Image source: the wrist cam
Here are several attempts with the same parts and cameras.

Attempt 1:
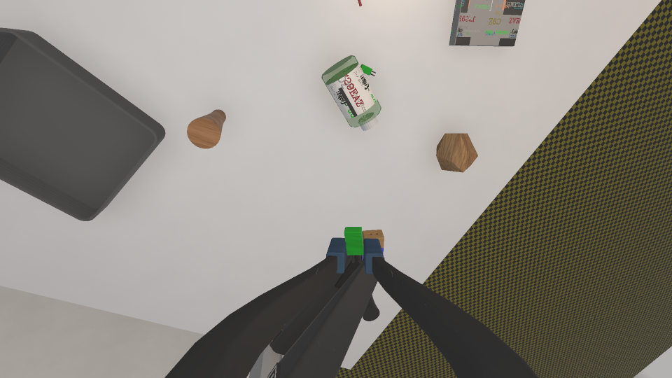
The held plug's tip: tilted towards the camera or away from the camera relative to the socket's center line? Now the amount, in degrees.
0 degrees
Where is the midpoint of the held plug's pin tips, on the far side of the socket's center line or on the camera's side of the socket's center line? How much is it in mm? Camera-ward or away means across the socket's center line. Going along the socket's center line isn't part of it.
24.2 mm to the camera's side
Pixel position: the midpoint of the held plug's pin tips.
(356, 262)
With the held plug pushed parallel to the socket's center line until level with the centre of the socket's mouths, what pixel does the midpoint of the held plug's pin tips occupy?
(356, 263)

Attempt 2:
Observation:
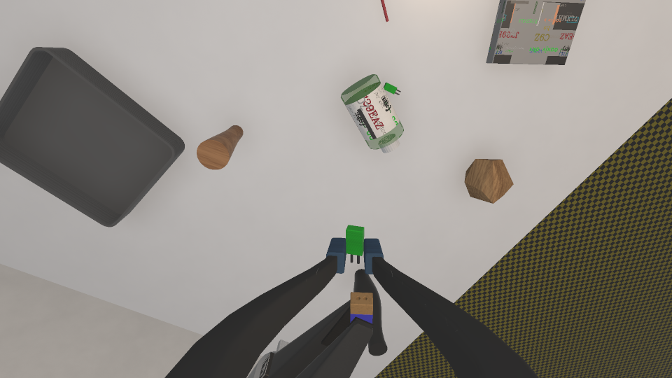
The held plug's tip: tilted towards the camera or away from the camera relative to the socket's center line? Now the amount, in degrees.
4 degrees towards
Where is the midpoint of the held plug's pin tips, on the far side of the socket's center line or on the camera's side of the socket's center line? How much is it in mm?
7.6 mm to the far side
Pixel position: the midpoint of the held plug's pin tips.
(355, 262)
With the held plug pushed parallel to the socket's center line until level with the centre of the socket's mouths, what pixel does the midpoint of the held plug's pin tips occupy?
(354, 286)

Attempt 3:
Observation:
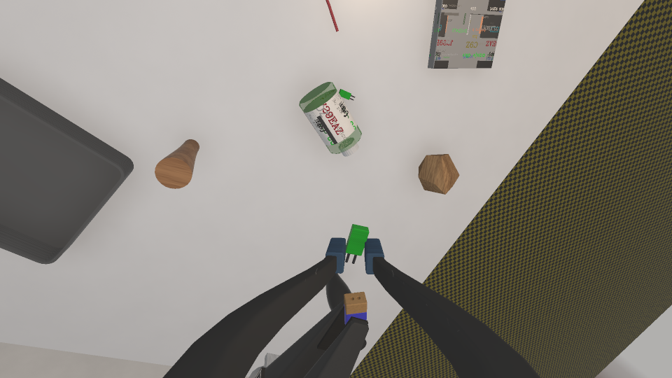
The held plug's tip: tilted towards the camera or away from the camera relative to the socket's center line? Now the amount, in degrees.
8 degrees towards
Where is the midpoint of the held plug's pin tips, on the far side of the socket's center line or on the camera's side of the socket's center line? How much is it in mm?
1.0 mm to the far side
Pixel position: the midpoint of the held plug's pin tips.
(349, 262)
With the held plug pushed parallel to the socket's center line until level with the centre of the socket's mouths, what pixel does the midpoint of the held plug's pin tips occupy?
(350, 296)

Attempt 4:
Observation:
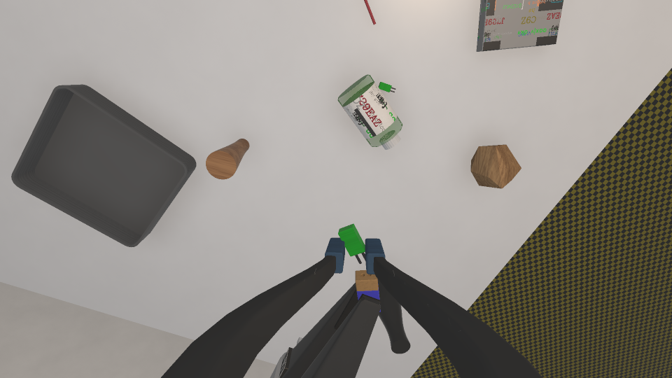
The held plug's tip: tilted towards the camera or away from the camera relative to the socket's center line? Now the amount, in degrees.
9 degrees towards
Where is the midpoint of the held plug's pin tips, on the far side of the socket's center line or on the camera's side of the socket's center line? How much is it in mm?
2.9 mm to the camera's side
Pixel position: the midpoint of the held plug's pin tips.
(363, 262)
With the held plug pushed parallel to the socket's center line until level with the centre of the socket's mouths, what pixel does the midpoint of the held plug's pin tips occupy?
(365, 278)

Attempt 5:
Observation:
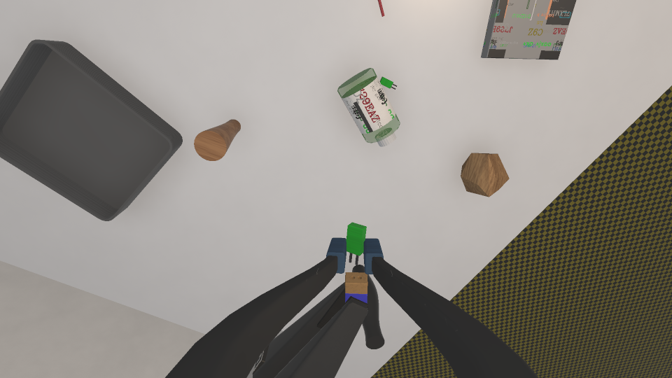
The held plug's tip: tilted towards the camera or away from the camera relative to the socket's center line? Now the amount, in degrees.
12 degrees towards
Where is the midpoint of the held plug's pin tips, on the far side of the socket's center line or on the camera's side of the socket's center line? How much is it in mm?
0.3 mm to the far side
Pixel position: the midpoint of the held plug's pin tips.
(353, 263)
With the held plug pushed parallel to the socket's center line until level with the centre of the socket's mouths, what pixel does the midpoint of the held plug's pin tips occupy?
(353, 276)

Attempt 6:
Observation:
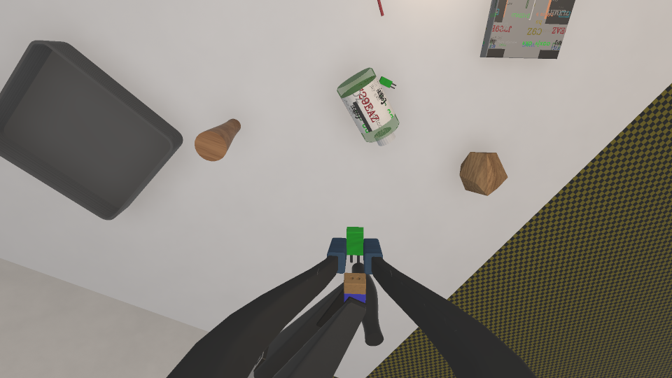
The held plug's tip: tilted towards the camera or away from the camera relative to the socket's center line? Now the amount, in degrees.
0 degrees
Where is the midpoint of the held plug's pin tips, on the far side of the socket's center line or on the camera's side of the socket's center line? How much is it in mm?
0.0 mm
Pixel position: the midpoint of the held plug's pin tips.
(354, 262)
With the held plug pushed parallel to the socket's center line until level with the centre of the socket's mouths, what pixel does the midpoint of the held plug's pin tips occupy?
(354, 278)

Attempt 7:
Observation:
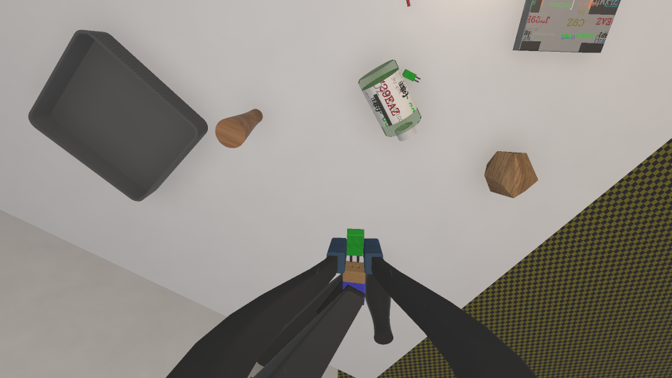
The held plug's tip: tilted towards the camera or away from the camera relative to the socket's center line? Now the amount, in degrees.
6 degrees away
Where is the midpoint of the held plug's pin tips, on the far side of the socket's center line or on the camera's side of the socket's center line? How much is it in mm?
0.1 mm to the far side
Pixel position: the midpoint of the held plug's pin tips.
(354, 261)
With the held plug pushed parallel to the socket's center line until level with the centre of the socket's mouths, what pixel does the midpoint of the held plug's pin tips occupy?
(354, 266)

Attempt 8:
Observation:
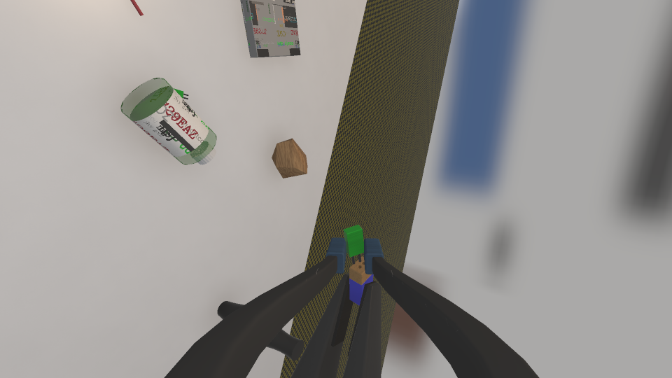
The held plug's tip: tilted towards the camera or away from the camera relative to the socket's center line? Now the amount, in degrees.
1 degree towards
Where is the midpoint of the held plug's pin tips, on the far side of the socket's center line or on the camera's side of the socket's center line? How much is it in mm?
2.7 mm to the camera's side
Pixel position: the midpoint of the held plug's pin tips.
(356, 262)
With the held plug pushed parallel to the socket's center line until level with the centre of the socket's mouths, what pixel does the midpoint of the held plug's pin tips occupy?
(356, 268)
